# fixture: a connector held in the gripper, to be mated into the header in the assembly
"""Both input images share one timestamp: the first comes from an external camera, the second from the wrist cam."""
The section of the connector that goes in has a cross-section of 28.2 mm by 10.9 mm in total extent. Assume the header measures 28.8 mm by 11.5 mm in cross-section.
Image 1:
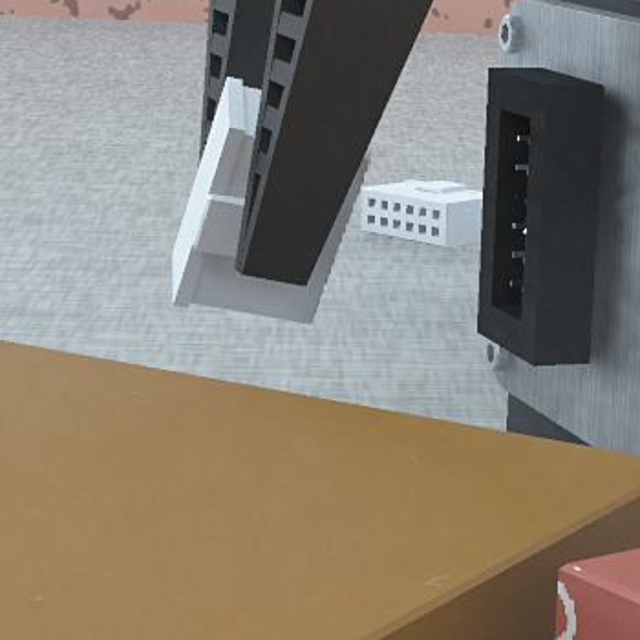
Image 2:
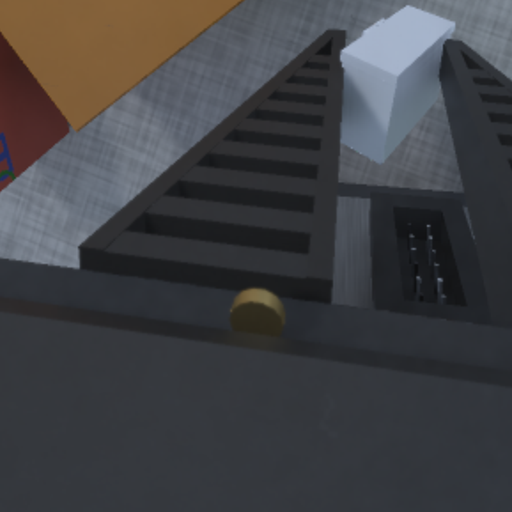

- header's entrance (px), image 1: (510, 214)
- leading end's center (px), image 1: (338, 219)
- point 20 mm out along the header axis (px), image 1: (376, 216)
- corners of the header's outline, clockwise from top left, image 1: (500, 107), (530, 118), (521, 321), (491, 305)
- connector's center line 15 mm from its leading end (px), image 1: (228, 198)
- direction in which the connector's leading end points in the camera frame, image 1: [0.94, 0.18, 0.30]
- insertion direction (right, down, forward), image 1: [0.92, -0.03, 0.38]
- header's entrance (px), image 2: (425, 249)
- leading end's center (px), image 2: (388, 117)
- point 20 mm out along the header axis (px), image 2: (428, 156)
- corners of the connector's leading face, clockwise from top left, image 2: (330, 137), (393, 79), (437, 100), (380, 166)
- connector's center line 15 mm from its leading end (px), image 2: (400, 53)
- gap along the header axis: 28 mm
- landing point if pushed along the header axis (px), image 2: (384, 250)
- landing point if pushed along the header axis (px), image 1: (534, 215)
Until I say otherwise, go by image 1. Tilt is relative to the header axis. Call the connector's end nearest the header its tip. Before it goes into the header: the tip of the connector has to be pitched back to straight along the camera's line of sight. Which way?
Away from the lens
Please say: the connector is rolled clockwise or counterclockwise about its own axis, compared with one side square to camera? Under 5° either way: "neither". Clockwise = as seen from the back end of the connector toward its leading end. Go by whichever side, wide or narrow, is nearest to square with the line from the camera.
clockwise
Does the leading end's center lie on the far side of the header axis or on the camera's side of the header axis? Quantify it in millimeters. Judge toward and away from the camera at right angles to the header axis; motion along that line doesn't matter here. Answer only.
camera's side, 9 mm
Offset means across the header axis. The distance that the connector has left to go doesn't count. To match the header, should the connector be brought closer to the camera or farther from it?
Farther
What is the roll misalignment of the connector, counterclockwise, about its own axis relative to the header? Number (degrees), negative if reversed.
-29
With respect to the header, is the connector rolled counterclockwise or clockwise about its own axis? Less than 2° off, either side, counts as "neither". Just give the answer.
clockwise
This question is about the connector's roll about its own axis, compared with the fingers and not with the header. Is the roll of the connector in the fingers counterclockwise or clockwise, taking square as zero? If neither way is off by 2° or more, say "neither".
clockwise
